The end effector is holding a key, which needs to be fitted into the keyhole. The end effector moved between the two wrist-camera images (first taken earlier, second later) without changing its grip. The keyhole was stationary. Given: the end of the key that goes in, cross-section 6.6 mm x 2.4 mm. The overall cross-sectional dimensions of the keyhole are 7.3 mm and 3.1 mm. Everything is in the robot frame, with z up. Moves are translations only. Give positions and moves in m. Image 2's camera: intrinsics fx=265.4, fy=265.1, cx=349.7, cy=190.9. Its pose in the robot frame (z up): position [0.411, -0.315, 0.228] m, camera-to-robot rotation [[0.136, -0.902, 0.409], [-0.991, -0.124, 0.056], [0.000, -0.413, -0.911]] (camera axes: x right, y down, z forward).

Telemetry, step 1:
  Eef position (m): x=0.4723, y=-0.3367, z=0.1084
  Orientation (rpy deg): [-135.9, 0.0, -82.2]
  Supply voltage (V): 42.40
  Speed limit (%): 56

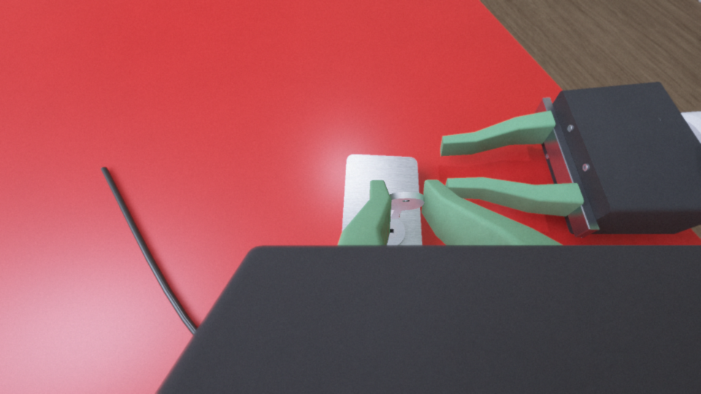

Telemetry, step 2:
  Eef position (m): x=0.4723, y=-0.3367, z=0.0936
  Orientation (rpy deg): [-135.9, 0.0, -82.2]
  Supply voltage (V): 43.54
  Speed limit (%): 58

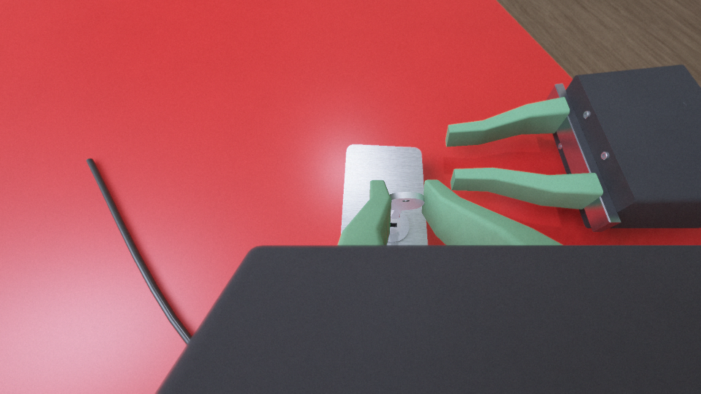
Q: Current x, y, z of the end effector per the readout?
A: x=0.4723, y=-0.3367, z=0.0936

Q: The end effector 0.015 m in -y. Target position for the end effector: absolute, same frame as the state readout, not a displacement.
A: x=0.4723, y=-0.3517, z=0.0936

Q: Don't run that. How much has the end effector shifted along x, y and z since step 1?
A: x=0.0000, y=0.0000, z=-0.0148
